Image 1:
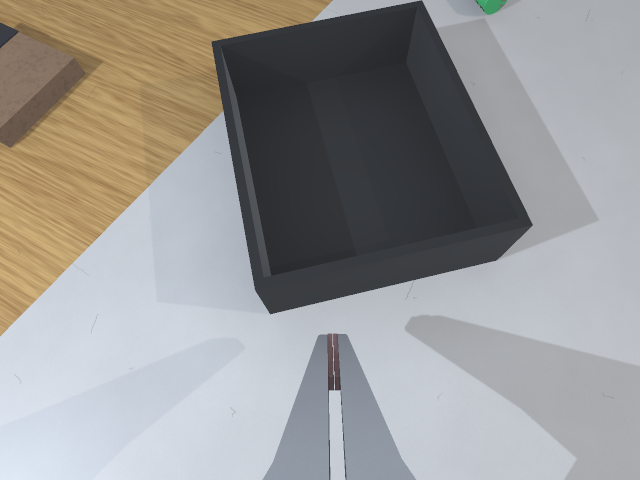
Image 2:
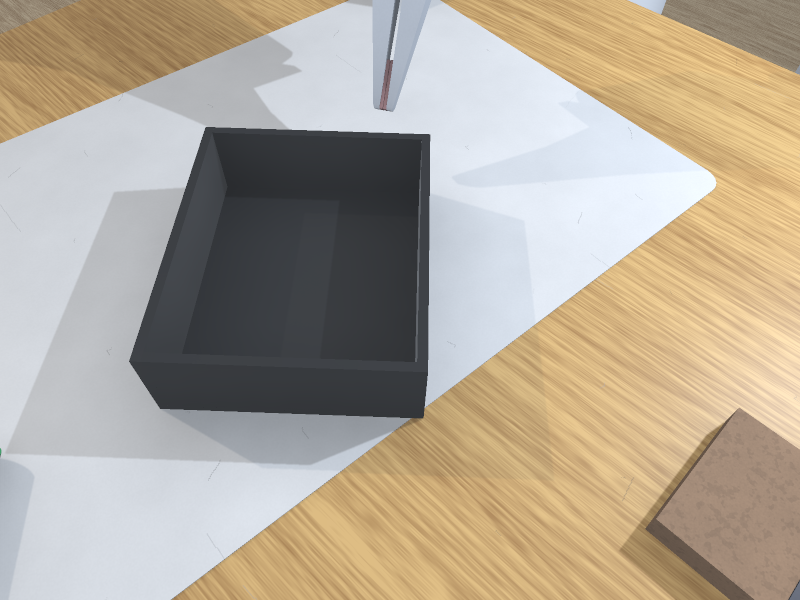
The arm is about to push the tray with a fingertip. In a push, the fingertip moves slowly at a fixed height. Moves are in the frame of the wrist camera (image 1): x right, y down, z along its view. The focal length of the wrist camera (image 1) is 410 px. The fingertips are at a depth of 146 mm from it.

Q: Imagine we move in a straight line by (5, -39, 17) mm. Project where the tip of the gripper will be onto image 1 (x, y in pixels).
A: (342, 231)

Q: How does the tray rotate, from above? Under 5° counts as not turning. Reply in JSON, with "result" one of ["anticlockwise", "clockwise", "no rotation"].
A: {"result": "no rotation"}
